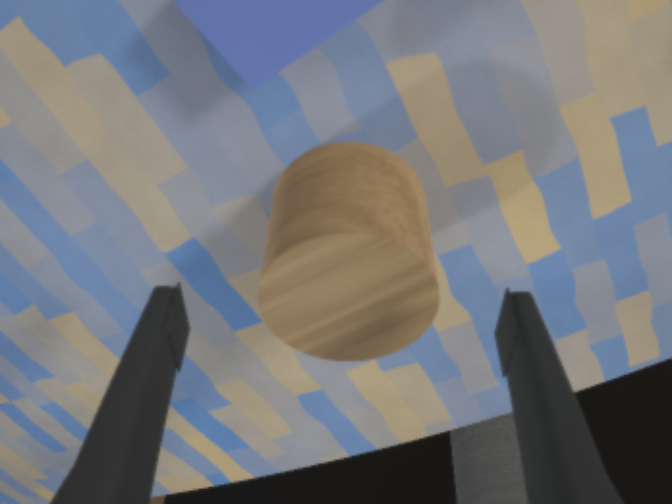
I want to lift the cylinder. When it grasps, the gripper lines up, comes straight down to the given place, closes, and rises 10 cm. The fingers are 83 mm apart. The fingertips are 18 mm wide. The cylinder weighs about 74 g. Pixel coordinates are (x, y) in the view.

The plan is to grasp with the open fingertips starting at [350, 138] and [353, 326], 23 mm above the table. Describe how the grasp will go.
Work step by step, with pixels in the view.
Way in: clear.
The fingers overlap it by 27 mm from their tips.
Width at the pads: 55 mm
Once gripped, the pads press on it head-on.
Weight: about 74 g
Center of mass: [348, 251], 1 mm horizontally from the middle of where it's gripped
The pads can hold that.
Answer: It's held firmly, and lifts cleanly.
